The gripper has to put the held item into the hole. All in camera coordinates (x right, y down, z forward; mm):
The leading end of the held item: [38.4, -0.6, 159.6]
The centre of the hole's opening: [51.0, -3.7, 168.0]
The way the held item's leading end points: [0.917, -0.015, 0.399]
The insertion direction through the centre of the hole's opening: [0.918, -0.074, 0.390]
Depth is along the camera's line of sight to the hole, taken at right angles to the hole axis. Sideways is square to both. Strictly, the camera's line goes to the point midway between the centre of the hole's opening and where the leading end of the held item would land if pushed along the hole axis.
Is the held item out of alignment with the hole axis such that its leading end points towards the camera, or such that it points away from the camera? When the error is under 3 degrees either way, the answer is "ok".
ok
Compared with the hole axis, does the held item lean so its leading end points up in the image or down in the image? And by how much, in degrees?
Down, 3 degrees
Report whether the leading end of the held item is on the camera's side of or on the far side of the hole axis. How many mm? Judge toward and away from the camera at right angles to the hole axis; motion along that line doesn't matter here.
Camera's side, 2.7 mm
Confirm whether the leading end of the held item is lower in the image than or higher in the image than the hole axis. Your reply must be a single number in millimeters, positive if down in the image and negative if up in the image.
2.1
